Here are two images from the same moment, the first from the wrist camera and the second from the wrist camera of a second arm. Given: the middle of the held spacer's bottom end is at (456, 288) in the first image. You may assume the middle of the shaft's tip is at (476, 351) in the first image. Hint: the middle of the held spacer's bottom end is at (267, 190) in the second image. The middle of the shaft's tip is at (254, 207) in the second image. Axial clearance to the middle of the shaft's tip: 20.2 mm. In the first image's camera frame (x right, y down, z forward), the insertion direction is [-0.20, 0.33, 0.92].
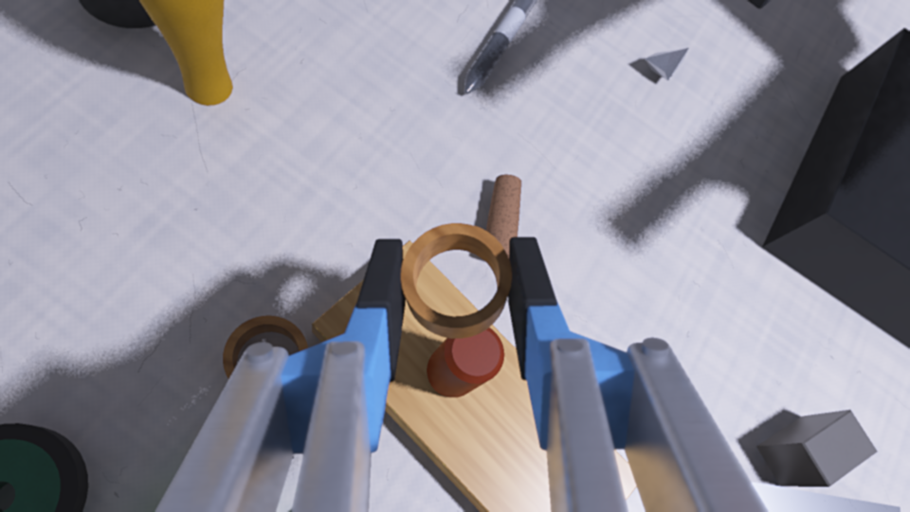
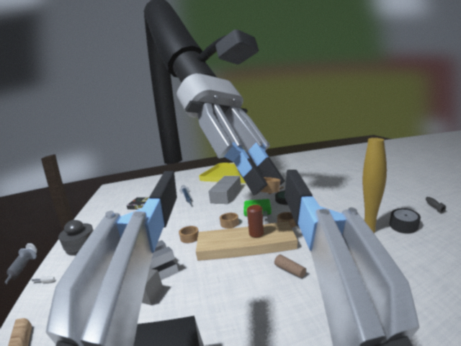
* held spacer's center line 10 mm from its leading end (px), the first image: (456, 276)
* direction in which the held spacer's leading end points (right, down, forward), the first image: [0.01, 0.34, 0.94]
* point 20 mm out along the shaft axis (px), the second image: (253, 191)
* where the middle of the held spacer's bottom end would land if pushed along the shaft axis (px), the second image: (268, 206)
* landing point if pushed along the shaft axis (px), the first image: (443, 307)
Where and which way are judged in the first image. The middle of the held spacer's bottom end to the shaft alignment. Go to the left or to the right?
right
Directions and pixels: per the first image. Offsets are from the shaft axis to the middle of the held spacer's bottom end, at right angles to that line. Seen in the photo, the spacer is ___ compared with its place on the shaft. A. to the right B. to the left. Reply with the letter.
B
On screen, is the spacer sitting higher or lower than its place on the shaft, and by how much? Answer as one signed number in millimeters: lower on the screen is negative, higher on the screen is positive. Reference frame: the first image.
+13 mm
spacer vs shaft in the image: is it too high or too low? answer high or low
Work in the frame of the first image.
high
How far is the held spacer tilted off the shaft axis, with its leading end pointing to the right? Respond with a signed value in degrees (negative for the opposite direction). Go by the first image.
+12
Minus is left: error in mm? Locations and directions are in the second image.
16 mm
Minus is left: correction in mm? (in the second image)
-16 mm
